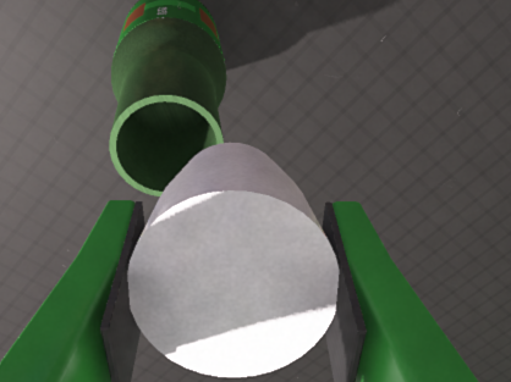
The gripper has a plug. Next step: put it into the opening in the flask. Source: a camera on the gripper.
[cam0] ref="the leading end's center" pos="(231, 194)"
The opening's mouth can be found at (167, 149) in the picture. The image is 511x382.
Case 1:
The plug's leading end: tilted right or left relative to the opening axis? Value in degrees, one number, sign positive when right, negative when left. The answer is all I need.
4
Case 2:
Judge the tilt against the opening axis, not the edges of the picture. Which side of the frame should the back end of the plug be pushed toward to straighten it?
Right
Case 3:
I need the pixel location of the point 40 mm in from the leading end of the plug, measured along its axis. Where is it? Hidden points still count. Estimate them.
(232, 276)
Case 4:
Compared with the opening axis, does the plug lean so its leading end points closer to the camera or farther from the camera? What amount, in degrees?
Farther, 12°
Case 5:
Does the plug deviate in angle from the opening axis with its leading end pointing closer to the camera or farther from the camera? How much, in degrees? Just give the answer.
Farther, 12°
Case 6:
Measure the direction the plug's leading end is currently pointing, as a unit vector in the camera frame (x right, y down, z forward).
[0.01, -0.37, 0.93]
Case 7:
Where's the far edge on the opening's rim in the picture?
(171, 191)
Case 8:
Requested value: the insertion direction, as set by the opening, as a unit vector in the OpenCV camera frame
[-0.07, -0.56, 0.83]
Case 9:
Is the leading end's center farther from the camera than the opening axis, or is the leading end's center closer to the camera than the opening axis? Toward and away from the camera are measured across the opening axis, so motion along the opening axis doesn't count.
Closer
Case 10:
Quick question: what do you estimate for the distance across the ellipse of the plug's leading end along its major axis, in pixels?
107 px
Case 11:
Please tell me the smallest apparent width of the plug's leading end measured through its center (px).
100 px
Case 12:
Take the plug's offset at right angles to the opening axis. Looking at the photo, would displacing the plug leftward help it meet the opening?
Yes
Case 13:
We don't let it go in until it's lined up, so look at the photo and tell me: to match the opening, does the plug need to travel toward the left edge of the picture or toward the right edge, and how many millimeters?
Toward the left edge, 16.7 mm
